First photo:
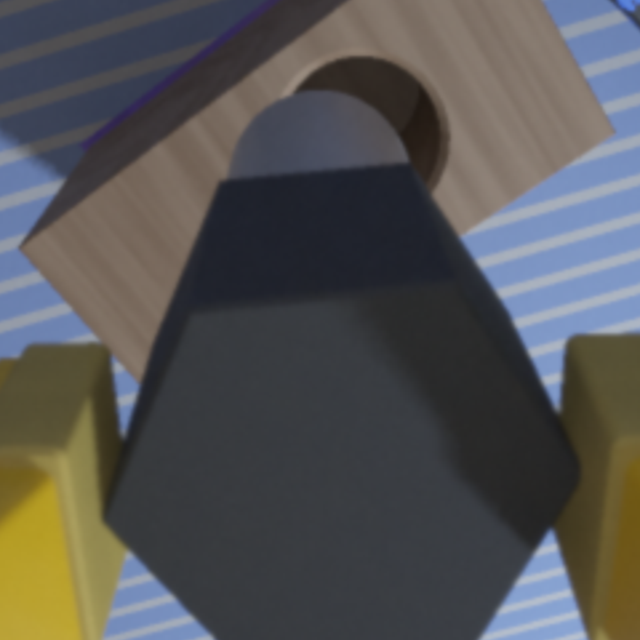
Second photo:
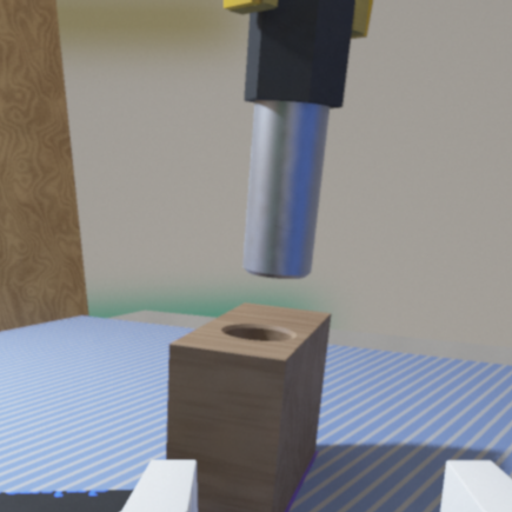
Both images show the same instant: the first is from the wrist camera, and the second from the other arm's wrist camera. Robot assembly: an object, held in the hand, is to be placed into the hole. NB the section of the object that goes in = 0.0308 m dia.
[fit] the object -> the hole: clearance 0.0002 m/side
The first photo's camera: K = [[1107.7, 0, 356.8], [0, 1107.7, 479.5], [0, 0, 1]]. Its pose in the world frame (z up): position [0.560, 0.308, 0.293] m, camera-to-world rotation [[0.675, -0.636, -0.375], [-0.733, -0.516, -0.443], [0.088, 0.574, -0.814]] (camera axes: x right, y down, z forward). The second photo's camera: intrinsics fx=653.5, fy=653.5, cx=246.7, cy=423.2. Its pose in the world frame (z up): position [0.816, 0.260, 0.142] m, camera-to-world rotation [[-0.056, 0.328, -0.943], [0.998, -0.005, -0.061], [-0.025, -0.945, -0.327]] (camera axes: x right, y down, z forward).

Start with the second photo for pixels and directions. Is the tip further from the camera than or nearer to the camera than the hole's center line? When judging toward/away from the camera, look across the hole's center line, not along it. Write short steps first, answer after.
The second photo: tip at [276, 273], hole at [259, 332]
The first photo: tip at [319, 182], hole at [360, 143]
Let g be the gap along the axis, d the offset away from the second photo's camera, and s the offset to the right in the second photo
s ≈ 5.7 mm
In the second photo it looks 26.6 mm out along the axis: 0.98 g + 0.22 d = 26.6
In the first photo it looks -7.8 mm across the axis (right is positive): -0.76 d - 0.65 s = -7.8
Solving: g = 25.9 mm, d = 5.4 mm
So: further
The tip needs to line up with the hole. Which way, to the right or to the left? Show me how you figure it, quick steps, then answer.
Tip at [276, 273], hole at [259, 332]
Gap along the axis ≈ 26.1 mm
Pushed straight in, it lands at [271, 330]
Its miss has a component of 12.5 px to the right
Scale that way ≈ 2.18 px/mm
Offset = 12.5 / 2.18 = 5.7 mm
So: left
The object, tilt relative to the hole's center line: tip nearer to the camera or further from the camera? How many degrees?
2 degrees further
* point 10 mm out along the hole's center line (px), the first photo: [362, 156]
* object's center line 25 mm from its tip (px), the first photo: [322, 222]
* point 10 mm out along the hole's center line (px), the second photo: [260, 310]
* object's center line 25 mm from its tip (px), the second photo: [282, 215]
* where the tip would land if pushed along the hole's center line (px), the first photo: [319, 144]
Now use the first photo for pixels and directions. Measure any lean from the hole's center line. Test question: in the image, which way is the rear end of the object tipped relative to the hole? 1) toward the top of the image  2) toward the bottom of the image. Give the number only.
1
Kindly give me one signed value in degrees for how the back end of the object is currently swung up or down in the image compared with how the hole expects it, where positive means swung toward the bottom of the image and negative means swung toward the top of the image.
-2°
